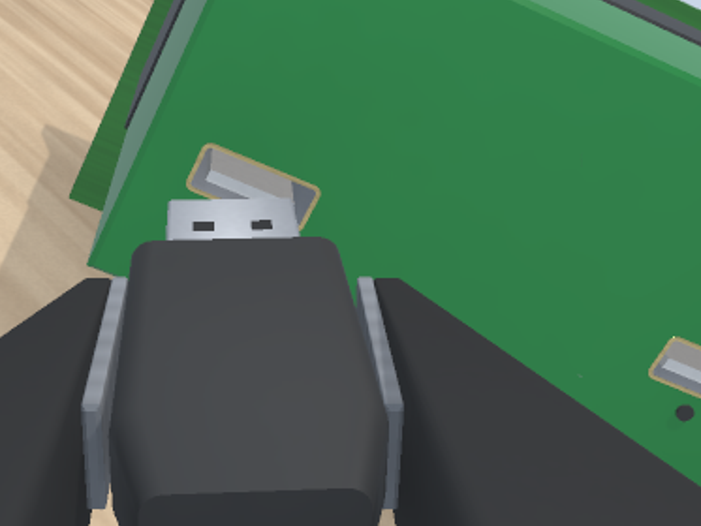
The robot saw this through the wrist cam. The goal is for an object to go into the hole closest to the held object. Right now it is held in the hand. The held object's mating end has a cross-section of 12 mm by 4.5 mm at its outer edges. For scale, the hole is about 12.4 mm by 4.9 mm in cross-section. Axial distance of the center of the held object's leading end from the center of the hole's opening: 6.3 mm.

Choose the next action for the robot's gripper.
Swing the object's tail end 2.8° left, pivoting on its tip. Turn it 24.4° clockwise, as seen from its tail end. Move the object 2.3 mm right. Then push it straight in.
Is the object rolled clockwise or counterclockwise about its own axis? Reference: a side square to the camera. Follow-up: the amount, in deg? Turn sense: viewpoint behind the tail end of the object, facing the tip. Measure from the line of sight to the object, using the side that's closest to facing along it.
3.8° clockwise
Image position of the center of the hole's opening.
[253, 188]
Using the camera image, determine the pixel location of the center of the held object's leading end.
[230, 219]
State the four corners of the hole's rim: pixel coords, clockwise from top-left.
[208, 146], [317, 191], [297, 229], [189, 185]
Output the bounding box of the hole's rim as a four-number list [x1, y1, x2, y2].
[189, 146, 317, 229]
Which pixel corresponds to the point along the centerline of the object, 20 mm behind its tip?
[239, 338]
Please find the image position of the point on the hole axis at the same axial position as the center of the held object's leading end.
[254, 217]
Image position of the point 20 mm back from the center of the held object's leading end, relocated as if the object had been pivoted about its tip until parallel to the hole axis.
[227, 341]
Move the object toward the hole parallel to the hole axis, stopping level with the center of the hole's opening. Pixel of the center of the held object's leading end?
[231, 190]
